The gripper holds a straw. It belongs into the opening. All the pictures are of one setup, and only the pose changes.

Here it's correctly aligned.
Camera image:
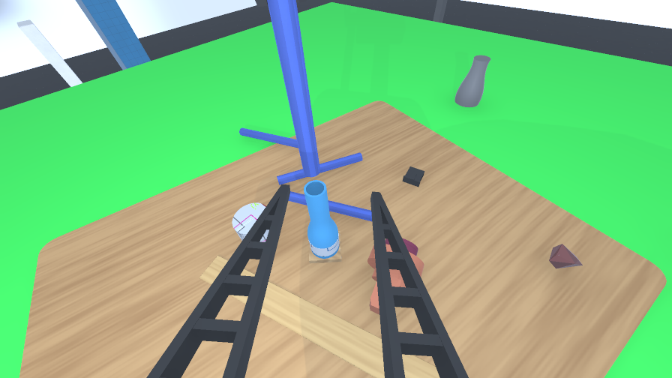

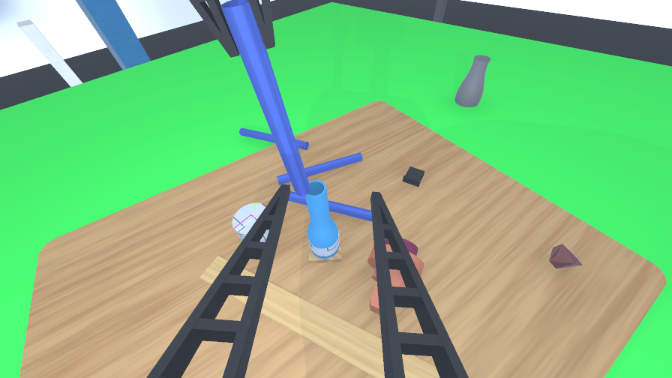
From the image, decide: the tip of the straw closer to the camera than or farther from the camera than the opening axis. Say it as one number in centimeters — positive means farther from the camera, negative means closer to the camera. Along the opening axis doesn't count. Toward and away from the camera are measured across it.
-0.18
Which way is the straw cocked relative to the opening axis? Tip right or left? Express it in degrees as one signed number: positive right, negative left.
+4
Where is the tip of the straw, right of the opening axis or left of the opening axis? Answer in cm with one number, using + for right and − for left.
-0.75
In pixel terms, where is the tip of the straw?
(302, 189)
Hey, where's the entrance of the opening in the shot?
(315, 188)
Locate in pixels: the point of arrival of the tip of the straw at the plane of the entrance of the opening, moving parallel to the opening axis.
(303, 192)
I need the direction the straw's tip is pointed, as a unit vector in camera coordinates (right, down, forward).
[0.13, 0.64, 0.76]

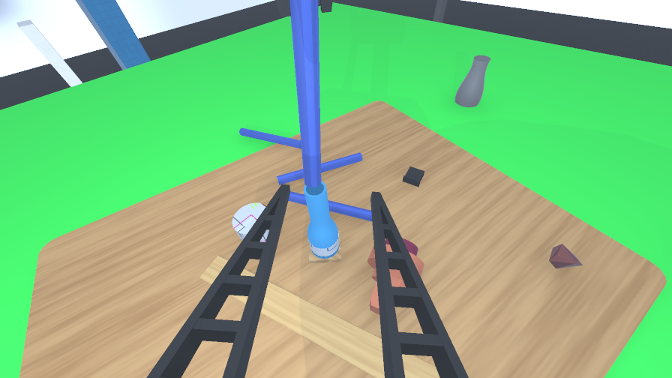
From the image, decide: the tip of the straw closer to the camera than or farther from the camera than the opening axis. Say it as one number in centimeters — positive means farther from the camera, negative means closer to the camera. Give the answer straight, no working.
-0.58
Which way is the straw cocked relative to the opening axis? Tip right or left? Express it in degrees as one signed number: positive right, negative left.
-5
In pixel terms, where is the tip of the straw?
(312, 181)
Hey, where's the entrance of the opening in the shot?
(315, 188)
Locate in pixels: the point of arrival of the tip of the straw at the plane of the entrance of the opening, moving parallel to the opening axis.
(315, 195)
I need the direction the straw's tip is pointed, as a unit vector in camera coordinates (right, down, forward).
[-0.03, 0.70, 0.71]

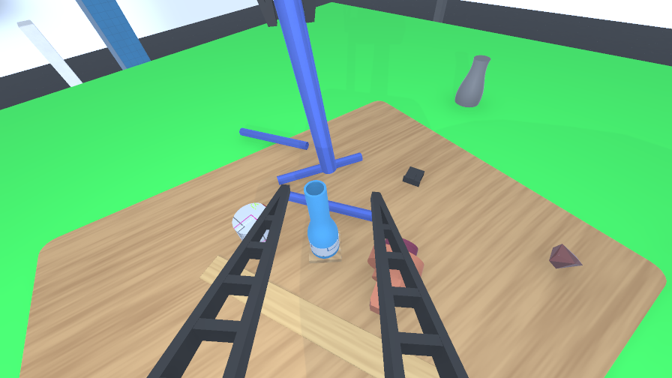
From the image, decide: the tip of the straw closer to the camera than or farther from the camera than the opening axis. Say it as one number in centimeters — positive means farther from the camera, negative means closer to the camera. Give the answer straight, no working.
+0.77
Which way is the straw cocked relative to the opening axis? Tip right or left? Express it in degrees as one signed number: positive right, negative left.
+6
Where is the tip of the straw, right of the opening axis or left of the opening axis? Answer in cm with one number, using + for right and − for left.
+1.03
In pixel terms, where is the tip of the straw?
(329, 168)
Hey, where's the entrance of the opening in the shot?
(315, 188)
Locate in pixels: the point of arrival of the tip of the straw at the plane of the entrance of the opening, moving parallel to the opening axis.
(330, 177)
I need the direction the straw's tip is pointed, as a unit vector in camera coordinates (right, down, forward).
[0.15, 0.62, 0.77]

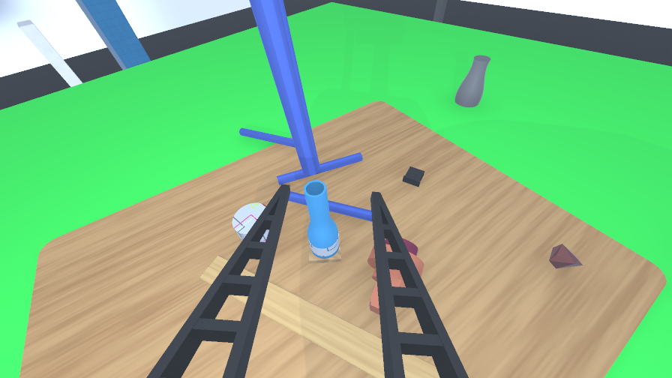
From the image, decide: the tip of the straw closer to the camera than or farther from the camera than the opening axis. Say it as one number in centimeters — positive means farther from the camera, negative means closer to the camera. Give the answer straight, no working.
-0.58
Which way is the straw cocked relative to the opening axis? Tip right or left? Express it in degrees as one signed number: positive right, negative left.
+3
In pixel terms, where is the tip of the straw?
(311, 168)
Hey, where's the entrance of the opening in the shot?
(315, 188)
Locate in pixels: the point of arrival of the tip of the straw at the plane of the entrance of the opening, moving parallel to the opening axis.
(316, 195)
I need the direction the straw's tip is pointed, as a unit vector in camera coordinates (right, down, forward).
[0.09, 0.58, 0.81]

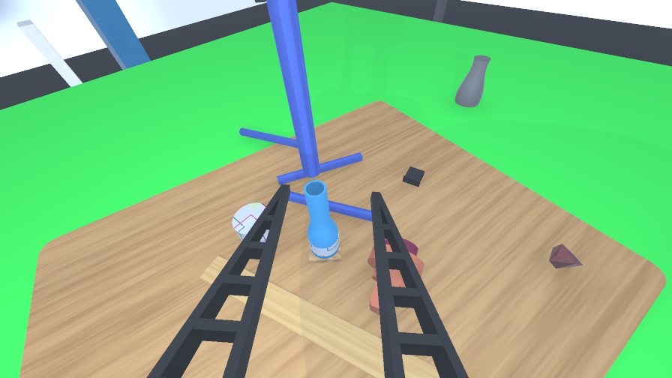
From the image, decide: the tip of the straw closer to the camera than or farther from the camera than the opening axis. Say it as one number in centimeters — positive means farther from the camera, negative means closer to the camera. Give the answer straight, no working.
-0.19
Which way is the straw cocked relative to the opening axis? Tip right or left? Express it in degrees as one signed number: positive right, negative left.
0
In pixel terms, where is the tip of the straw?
(311, 171)
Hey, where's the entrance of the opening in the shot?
(315, 188)
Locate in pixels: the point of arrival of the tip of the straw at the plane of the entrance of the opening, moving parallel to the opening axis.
(315, 190)
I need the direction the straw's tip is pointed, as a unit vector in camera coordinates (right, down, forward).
[0.05, 0.65, 0.75]

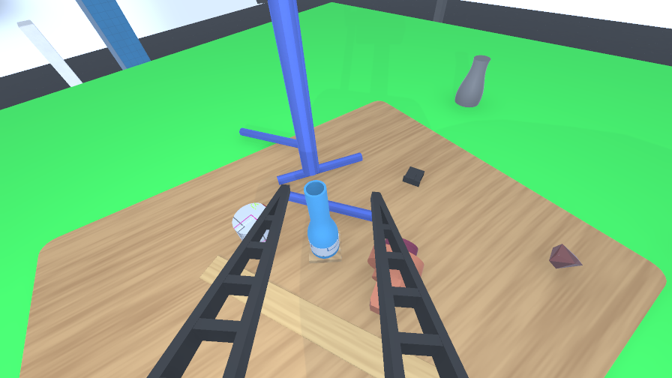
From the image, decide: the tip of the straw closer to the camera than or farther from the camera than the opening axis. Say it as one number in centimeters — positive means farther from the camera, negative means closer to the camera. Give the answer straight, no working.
+0.04
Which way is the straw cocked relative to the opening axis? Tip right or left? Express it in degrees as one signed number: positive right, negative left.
0
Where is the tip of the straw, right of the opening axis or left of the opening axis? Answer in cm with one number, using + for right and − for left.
-0.03
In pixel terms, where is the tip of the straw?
(311, 169)
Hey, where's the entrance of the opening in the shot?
(315, 188)
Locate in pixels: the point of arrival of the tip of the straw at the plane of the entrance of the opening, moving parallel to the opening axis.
(314, 188)
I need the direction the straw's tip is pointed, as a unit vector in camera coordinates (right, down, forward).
[0.05, 0.66, 0.75]

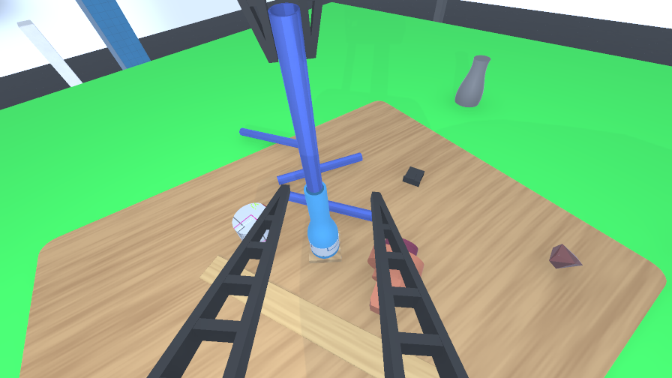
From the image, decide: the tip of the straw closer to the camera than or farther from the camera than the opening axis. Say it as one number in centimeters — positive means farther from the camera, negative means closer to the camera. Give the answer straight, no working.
-0.04
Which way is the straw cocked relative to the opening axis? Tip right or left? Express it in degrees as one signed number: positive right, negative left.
0
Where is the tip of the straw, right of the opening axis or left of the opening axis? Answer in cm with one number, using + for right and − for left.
+0.01
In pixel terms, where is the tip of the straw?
(314, 186)
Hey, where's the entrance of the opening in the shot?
(315, 188)
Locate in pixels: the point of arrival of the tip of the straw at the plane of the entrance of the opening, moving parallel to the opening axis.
(315, 188)
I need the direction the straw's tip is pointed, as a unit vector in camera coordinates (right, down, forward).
[0.03, 0.55, 0.83]
